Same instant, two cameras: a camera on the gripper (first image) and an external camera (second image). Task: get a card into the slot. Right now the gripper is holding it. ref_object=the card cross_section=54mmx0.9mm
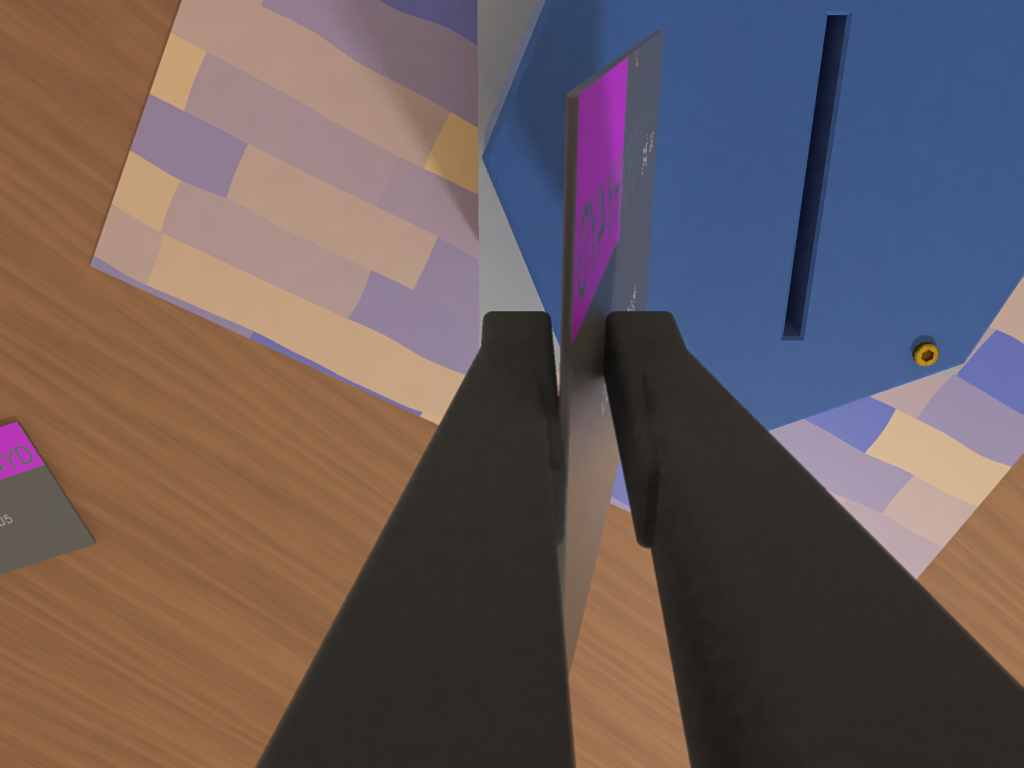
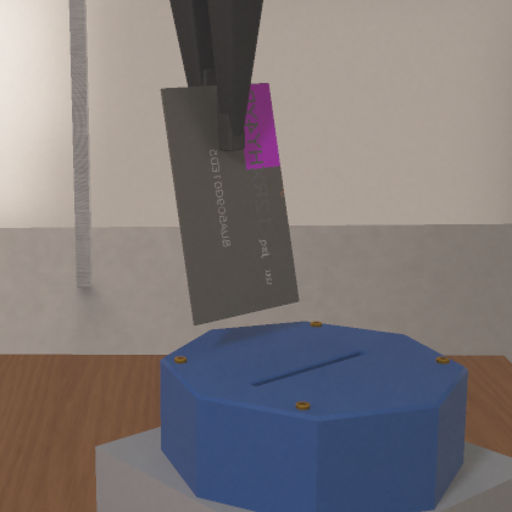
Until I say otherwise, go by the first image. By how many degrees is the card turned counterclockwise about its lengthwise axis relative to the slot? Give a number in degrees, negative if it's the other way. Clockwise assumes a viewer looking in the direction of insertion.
0

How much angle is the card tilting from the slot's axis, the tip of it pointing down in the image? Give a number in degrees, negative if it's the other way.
+1

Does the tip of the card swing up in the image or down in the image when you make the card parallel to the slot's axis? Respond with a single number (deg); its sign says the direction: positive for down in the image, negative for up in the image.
-1

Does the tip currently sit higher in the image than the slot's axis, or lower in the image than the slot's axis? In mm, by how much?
lower, 0.2 mm

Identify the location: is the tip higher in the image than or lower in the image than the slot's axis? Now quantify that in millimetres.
lower, 0.2 mm

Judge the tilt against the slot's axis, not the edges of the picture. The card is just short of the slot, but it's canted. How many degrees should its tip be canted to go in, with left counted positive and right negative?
+12°
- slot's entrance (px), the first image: [813, 187]
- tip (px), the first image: [649, 207]
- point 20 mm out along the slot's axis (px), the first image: [851, 215]
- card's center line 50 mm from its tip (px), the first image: [614, 304]
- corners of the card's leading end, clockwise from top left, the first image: [657, 39], [663, 39], [643, 353], [638, 353]
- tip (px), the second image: [248, 313]
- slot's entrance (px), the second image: [310, 367]
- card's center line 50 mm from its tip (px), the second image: [230, 181]
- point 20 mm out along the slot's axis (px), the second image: [311, 312]
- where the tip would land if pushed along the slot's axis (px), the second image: [248, 347]
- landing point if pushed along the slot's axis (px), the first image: [639, 189]

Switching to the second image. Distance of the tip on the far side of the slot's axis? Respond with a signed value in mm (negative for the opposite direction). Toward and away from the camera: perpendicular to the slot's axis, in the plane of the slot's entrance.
+20.9

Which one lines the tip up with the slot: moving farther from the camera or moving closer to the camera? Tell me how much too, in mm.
closer, 20.9 mm
